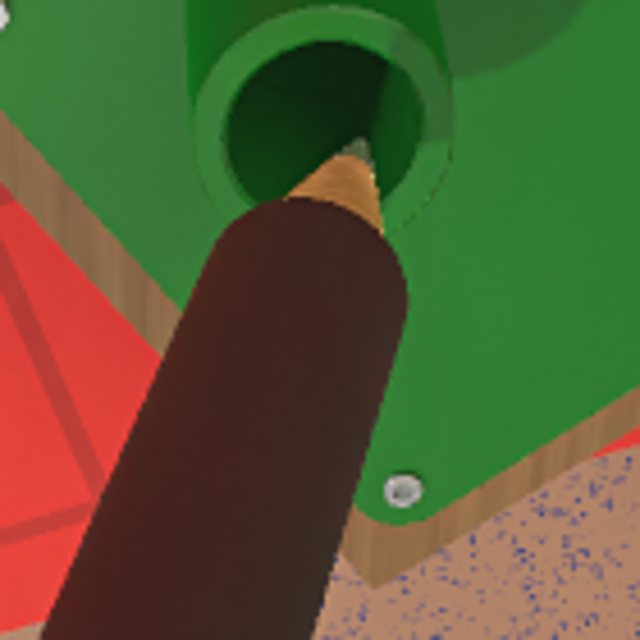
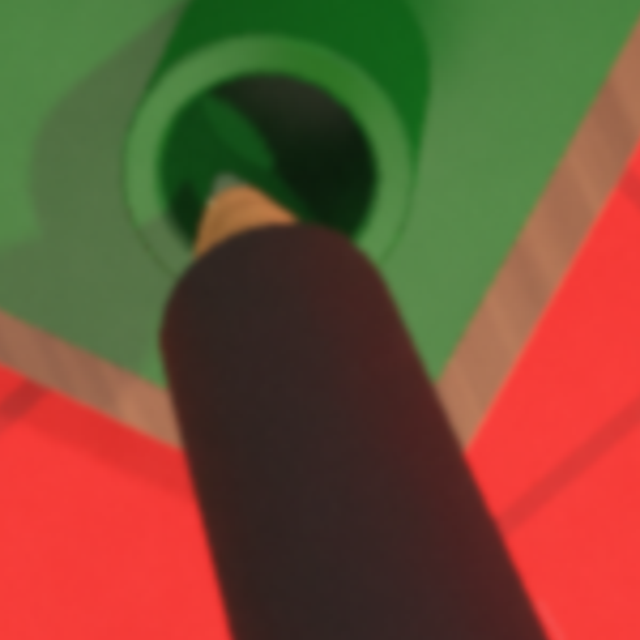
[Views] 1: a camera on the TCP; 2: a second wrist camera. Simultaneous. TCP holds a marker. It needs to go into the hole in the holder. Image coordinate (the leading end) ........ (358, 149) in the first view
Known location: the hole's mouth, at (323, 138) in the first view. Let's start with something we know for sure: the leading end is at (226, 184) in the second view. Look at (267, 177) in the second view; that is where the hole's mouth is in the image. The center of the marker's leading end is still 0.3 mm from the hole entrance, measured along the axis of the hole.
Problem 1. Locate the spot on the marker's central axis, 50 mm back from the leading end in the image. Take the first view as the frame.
(257, 424)
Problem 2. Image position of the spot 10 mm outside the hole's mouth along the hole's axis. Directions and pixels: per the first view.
(330, 197)
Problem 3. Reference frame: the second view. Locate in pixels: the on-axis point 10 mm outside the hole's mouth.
(252, 224)
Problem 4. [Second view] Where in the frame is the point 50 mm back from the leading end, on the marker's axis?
(324, 464)
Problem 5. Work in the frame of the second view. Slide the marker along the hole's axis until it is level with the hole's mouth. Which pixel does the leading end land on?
(226, 182)
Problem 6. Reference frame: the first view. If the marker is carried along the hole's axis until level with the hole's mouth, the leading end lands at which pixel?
(358, 147)
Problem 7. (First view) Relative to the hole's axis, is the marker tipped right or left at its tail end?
Left
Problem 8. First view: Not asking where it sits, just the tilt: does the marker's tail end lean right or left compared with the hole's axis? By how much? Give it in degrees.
Left, 11°
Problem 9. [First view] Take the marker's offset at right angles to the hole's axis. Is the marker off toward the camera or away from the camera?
away from the camera
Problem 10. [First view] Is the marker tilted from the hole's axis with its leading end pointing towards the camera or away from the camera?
Away
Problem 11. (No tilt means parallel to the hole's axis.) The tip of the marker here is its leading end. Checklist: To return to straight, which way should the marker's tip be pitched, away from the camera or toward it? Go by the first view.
The tip should be pitched 8° toward the camera.
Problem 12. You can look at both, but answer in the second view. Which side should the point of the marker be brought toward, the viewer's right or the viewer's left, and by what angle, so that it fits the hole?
The viewer's right, 13°
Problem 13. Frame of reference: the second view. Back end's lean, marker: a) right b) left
a
